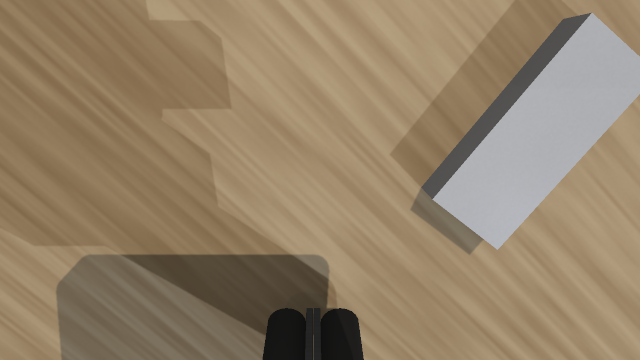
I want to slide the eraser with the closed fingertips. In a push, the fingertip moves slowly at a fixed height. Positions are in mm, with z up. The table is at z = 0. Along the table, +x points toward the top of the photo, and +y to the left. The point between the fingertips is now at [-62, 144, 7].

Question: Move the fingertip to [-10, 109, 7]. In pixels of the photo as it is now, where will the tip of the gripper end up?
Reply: [455, 146]

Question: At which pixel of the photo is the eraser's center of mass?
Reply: [530, 135]

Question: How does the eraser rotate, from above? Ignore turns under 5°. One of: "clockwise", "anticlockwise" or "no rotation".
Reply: clockwise
